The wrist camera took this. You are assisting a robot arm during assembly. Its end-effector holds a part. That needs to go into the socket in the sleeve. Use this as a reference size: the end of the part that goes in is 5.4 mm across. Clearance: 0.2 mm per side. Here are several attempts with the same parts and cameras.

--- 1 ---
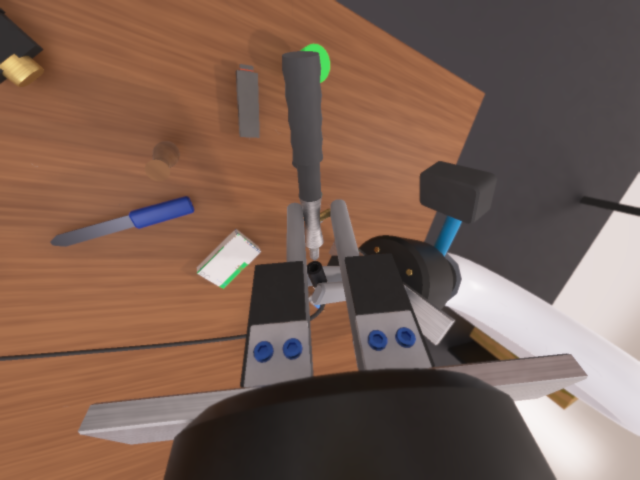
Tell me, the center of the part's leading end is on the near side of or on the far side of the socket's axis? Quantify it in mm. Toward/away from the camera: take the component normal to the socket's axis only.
far side, 2 mm

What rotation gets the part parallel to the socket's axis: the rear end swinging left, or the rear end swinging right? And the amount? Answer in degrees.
left, 11°

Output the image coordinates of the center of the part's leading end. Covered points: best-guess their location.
(314, 258)

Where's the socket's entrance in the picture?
(313, 267)

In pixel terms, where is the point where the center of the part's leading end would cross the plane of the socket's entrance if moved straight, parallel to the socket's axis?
(316, 264)

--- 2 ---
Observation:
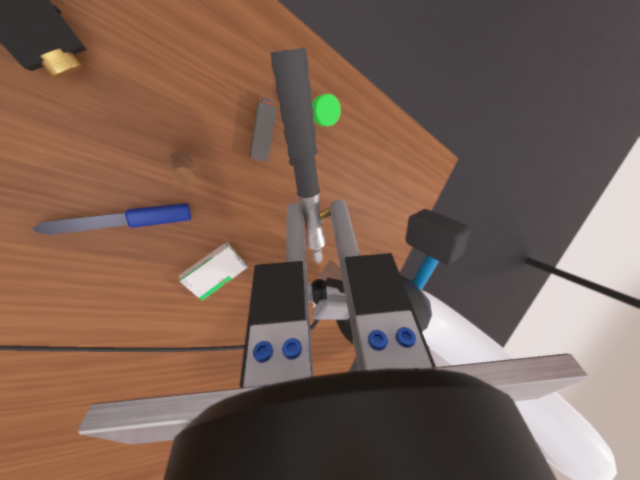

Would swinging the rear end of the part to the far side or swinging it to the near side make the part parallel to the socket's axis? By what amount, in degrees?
near side, 1°

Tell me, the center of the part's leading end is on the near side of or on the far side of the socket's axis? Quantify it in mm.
near side, 6 mm

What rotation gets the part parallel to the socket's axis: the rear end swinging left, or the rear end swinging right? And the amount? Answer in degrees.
right, 4°

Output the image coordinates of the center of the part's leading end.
(318, 261)

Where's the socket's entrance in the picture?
(319, 284)

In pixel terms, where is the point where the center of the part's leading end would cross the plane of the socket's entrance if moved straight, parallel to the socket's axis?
(320, 292)

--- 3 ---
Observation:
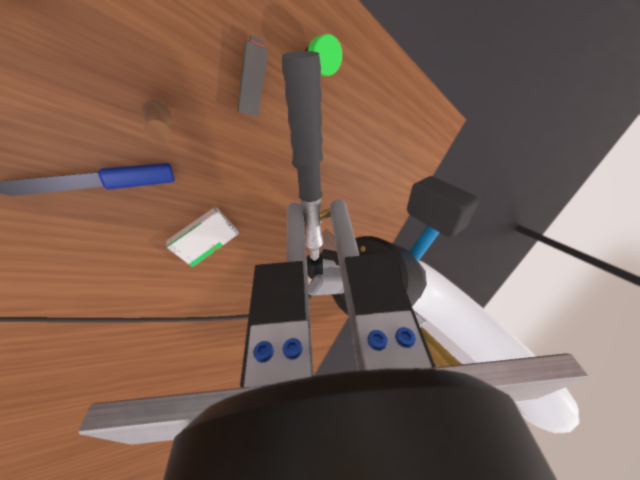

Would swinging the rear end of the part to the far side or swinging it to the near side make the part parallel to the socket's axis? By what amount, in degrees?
near side, 3°

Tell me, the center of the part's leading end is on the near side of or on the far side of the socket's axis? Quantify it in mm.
near side, 4 mm

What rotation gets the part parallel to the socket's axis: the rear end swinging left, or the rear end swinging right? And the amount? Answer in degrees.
right, 1°

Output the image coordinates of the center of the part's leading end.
(314, 258)

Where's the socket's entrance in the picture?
(314, 259)

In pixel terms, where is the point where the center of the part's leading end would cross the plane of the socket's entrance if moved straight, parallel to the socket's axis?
(314, 264)

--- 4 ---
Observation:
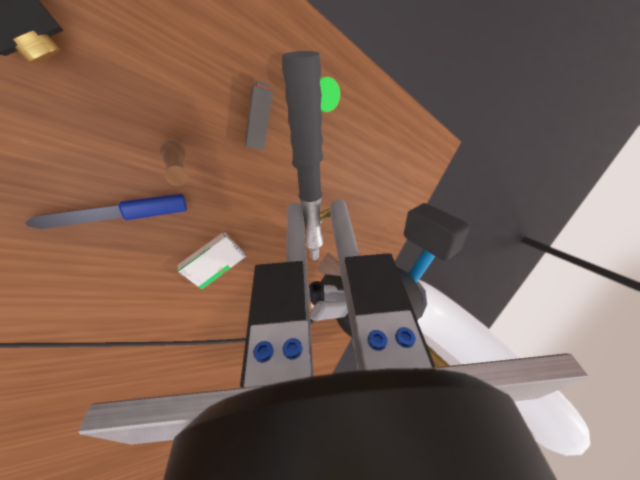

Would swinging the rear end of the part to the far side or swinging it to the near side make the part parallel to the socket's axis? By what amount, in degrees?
0°

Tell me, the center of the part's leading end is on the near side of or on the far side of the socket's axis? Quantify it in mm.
0 mm

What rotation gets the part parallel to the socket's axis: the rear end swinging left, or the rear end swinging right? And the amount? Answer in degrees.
0°

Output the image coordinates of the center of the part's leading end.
(314, 258)

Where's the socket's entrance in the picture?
(316, 287)

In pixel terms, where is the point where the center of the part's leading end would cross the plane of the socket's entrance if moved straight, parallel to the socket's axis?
(316, 287)

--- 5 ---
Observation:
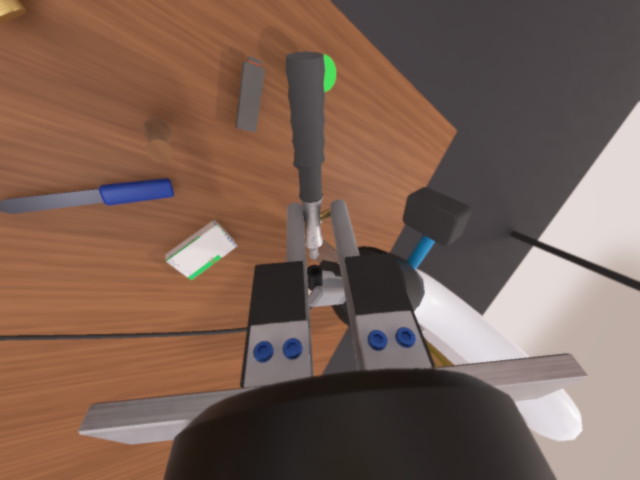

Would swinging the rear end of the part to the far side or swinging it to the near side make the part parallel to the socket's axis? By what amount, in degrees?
0°

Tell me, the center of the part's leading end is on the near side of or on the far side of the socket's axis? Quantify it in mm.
0 mm

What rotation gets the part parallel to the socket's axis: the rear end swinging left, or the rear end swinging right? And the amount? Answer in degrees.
0°

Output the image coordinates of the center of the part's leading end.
(313, 258)

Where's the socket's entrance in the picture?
(314, 271)

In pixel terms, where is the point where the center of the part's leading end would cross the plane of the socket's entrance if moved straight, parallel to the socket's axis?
(314, 271)
